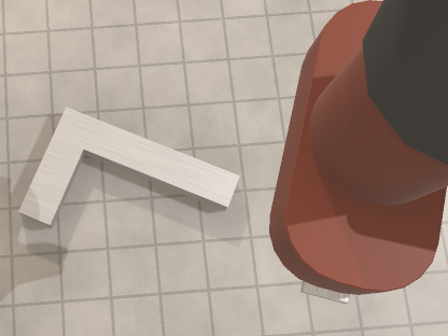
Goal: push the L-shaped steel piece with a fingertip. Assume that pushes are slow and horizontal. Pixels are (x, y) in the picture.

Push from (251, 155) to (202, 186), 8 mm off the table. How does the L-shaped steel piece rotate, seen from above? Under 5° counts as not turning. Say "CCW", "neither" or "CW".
CW

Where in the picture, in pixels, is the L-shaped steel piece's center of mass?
(117, 165)
